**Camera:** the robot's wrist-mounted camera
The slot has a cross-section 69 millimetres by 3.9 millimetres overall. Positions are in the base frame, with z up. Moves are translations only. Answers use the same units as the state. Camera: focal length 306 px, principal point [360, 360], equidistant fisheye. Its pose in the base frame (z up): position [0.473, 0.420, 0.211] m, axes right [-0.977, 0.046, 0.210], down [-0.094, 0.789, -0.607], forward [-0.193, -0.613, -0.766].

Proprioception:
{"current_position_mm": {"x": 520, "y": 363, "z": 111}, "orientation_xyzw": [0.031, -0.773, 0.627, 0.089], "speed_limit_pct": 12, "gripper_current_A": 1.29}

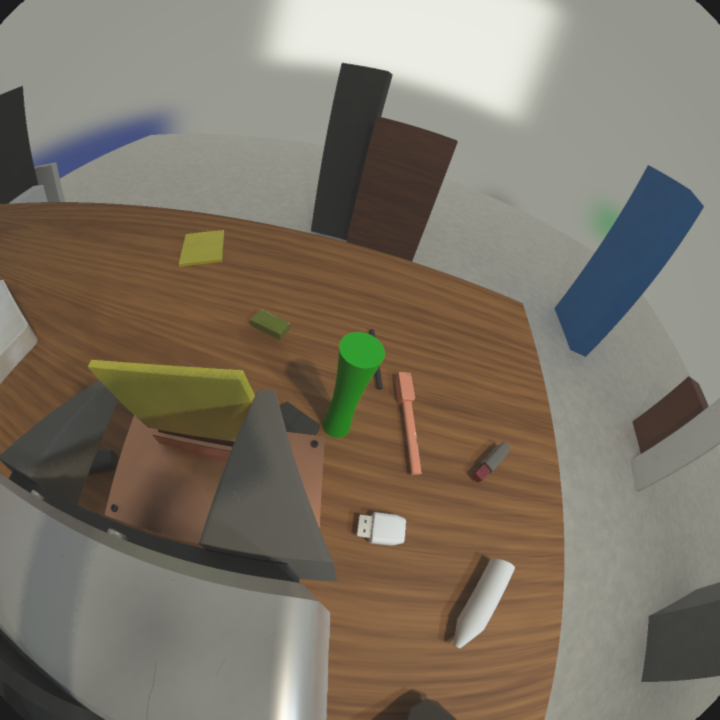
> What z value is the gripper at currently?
111 mm

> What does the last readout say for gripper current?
1.29 A

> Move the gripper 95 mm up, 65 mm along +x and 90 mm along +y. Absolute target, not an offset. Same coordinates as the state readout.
{"x": 585, "y": 453, "z": 206}
